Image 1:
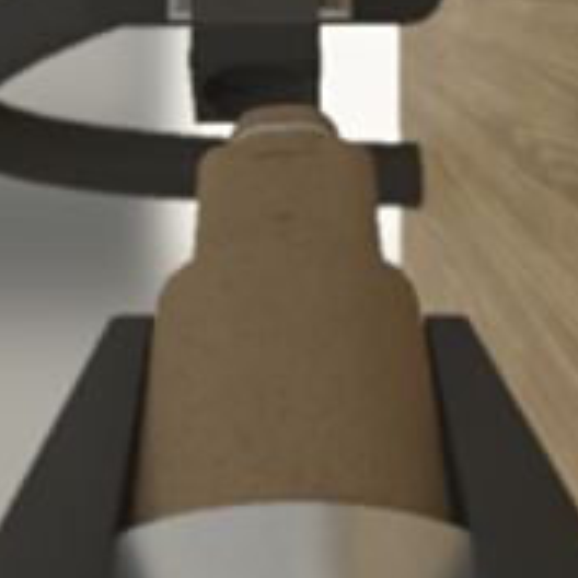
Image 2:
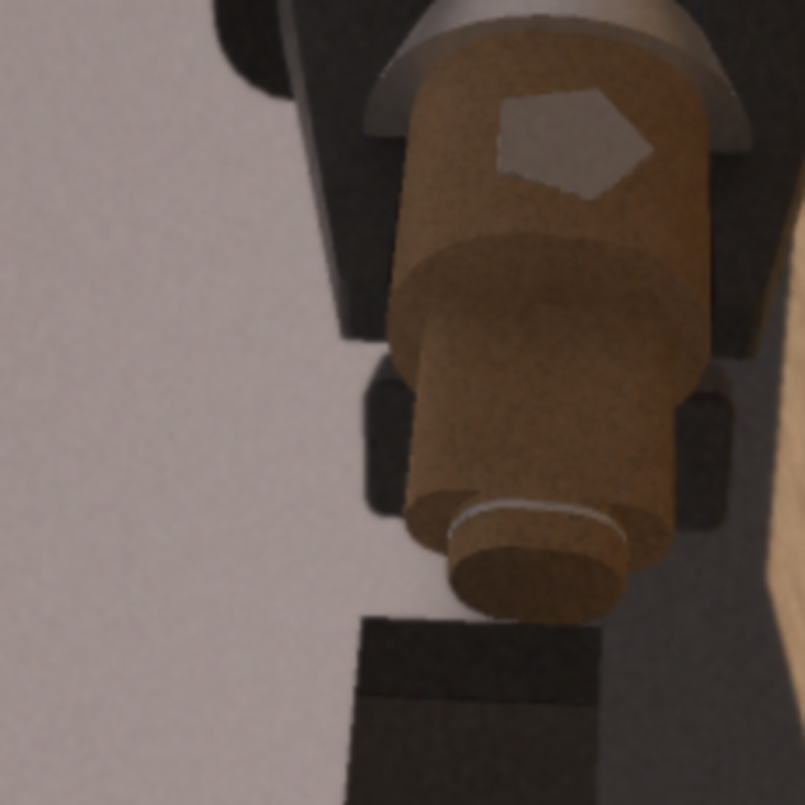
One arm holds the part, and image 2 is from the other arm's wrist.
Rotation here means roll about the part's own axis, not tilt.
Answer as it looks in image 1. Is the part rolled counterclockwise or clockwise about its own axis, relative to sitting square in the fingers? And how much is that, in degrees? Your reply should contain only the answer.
Counterclockwise, 4°
